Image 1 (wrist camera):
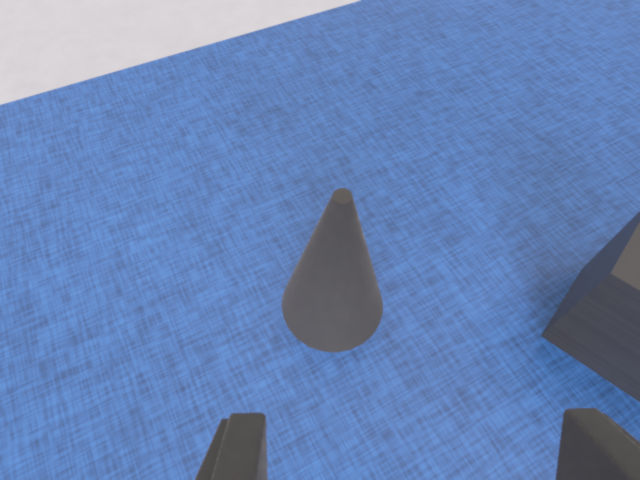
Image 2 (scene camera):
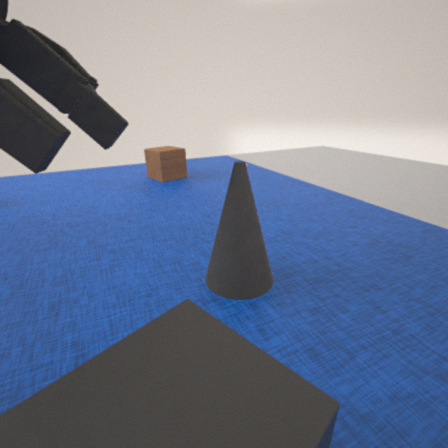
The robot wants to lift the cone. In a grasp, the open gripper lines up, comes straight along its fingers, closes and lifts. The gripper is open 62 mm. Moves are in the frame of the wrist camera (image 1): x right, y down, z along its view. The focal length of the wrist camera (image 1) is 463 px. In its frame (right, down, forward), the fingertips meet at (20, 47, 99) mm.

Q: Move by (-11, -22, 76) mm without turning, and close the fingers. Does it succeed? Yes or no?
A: No
